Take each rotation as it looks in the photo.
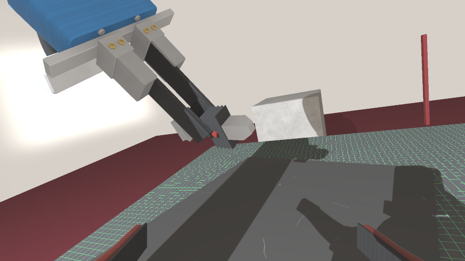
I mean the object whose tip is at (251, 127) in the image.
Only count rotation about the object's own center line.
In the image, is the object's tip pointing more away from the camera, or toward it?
toward
